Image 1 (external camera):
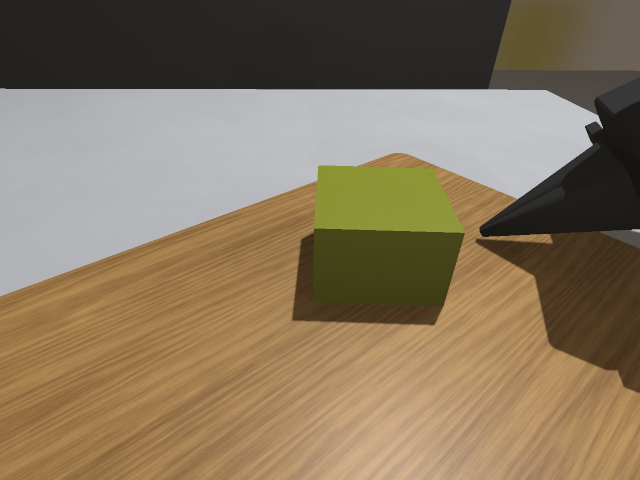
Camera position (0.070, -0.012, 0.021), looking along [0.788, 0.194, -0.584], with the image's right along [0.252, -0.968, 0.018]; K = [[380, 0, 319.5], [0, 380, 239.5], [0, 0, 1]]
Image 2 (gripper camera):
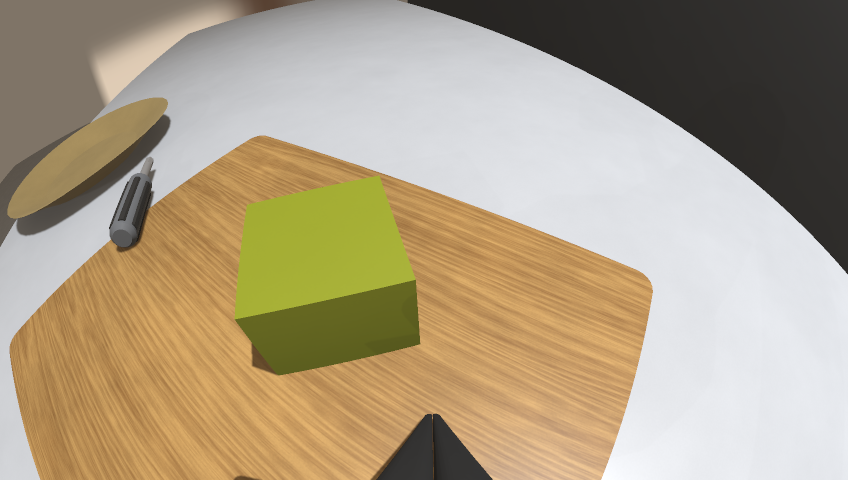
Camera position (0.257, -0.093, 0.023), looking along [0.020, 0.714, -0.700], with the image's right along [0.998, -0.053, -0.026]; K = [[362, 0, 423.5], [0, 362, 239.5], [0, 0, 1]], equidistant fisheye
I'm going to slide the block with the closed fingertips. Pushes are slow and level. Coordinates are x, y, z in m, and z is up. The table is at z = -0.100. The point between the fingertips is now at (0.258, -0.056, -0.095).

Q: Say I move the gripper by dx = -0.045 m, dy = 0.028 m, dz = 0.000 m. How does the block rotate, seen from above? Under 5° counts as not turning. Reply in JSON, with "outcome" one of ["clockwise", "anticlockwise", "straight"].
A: {"outcome": "clockwise"}
